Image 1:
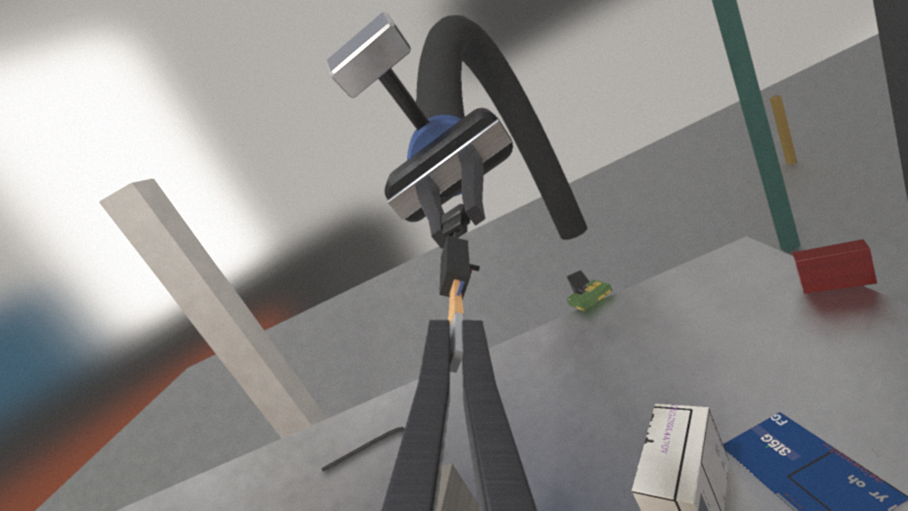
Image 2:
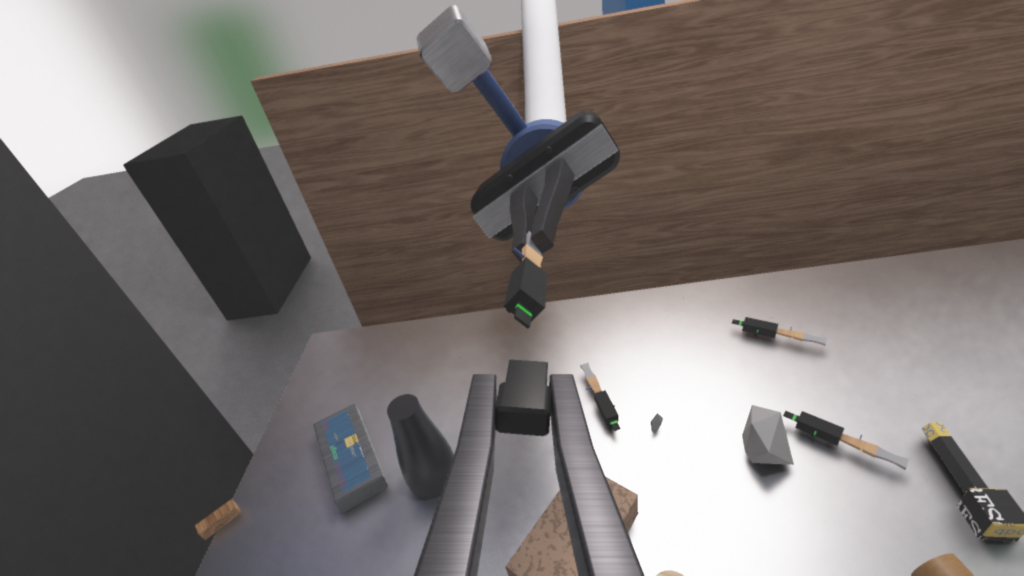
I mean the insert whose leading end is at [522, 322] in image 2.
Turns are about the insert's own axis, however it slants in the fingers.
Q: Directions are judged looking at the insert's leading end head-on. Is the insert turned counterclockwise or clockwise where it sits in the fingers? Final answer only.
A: counterclockwise

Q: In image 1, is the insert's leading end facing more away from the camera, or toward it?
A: away
